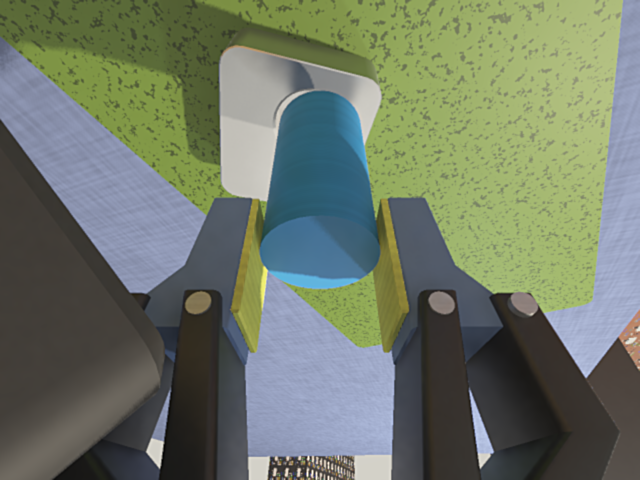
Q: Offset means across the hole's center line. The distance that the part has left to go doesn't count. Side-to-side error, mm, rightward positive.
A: 4 mm
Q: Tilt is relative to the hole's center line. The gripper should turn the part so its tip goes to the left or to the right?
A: So the tip goes to the right.
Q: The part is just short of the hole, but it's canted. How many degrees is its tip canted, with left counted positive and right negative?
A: +2.0°
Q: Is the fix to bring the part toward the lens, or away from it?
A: Away from the lens, 9 mm.
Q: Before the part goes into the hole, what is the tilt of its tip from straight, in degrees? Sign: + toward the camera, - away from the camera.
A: +1.7°
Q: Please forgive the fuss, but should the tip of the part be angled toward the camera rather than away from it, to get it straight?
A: No
